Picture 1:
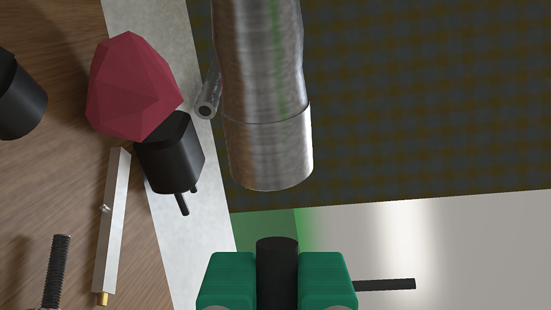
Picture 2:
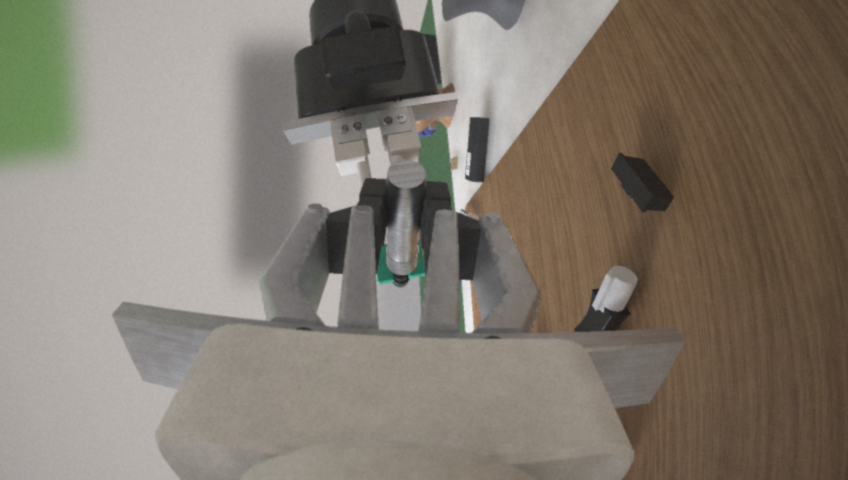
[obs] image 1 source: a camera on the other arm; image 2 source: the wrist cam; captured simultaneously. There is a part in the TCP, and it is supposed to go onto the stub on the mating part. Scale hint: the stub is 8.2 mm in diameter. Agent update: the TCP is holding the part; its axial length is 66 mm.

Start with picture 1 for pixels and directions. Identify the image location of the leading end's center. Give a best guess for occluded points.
[271, 168]
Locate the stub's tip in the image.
[277, 243]
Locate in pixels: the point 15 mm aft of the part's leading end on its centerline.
[263, 91]
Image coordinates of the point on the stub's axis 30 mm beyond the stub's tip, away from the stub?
[277, 85]
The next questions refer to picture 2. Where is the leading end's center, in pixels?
[401, 261]
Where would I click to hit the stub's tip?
[401, 271]
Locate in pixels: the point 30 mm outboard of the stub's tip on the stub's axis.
[401, 266]
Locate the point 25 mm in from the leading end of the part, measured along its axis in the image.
[403, 235]
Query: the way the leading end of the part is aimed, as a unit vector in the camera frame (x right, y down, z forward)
[-0.07, 0.50, 0.86]
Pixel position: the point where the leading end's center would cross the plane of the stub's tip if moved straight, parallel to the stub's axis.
[401, 264]
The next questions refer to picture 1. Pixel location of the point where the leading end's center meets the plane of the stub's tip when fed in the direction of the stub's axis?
[271, 249]
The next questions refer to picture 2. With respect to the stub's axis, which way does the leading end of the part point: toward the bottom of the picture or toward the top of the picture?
Down
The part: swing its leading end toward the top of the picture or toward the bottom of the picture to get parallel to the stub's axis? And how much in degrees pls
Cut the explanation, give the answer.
21 degrees up
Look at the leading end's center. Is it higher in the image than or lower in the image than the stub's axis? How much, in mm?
3.8 mm higher
